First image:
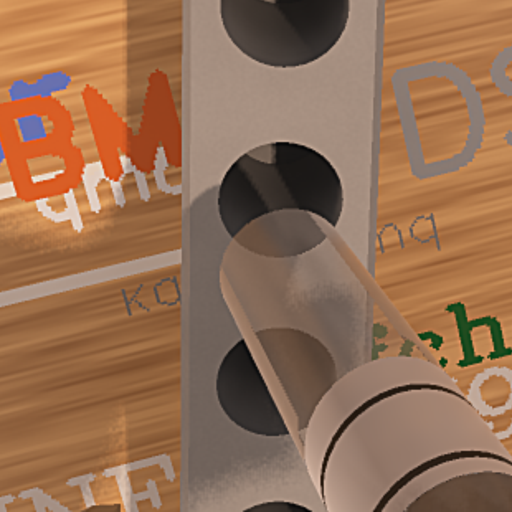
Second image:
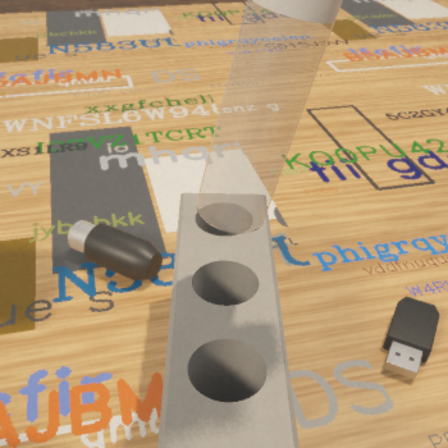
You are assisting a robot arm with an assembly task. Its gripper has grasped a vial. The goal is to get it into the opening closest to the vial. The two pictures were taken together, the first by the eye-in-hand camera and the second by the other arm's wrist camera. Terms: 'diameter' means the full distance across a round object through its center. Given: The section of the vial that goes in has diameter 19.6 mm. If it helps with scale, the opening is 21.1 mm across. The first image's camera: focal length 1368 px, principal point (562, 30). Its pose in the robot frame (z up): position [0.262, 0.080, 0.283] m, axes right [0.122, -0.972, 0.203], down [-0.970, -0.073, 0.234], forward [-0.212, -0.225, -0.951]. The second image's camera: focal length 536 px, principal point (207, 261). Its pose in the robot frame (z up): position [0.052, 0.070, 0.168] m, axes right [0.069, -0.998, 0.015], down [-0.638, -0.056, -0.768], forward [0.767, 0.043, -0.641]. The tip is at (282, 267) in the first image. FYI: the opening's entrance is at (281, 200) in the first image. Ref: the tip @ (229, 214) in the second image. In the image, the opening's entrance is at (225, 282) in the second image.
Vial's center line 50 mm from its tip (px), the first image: (374, 414)
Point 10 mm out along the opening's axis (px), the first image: (281, 221)
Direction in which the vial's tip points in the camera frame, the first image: [-0.40, -0.20, 0.89]
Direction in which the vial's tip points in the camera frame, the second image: [-0.22, 0.77, 0.60]
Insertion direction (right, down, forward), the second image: [-0.02, 0.77, 0.64]
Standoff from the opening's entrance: 26 mm
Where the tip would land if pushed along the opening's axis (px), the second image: (225, 284)
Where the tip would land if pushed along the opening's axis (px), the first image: (281, 206)
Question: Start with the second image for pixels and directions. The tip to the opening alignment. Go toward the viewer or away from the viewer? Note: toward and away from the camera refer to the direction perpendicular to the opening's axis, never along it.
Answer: Away
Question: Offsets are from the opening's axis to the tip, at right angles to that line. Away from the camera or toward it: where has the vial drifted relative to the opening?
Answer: Toward it
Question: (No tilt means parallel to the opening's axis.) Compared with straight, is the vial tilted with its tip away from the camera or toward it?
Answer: It's tilted with its tip toward the camera.
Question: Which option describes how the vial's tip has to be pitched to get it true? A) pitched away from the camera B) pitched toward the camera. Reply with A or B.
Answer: A
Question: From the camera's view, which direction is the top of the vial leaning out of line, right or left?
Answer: Right
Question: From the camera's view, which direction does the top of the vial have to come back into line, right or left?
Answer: Left
